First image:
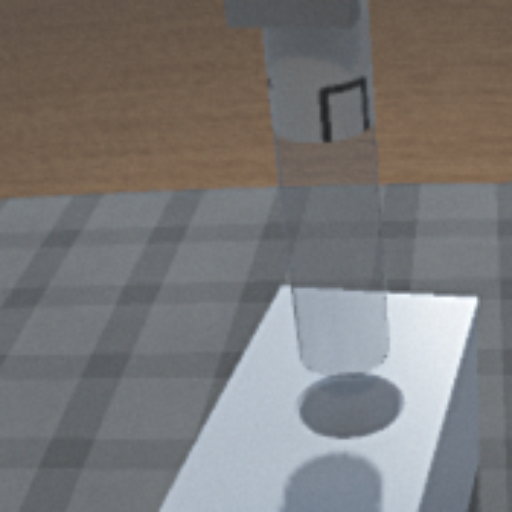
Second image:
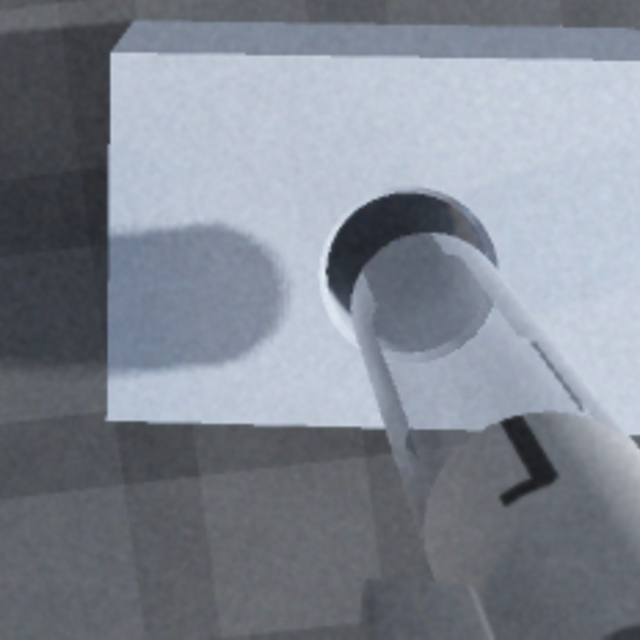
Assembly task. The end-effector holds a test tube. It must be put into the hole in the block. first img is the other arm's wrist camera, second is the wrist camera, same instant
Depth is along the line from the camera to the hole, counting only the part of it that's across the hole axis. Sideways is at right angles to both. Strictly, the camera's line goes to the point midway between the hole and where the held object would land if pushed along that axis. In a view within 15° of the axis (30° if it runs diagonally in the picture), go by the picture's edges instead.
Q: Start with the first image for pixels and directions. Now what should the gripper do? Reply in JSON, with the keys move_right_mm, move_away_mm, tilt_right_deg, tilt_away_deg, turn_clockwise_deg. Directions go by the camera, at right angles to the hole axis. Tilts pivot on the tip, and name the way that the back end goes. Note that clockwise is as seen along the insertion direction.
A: {"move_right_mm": 0.1, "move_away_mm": 0.0, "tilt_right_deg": 0, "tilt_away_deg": 1, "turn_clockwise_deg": 0}
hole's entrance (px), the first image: [349, 404]
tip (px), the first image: [344, 353]
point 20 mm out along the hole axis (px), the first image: [343, 330]
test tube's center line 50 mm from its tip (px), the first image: [325, 148]
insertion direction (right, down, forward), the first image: [0.01, 0.82, 0.58]
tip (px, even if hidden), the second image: [427, 307]
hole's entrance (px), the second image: [408, 275]
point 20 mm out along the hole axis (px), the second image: [437, 324]
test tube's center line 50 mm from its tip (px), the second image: [530, 499]
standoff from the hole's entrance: 14 mm
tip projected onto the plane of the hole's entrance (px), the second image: [408, 274]
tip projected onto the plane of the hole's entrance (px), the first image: [349, 404]
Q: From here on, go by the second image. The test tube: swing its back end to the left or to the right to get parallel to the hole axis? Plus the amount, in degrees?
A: right, 1 deg
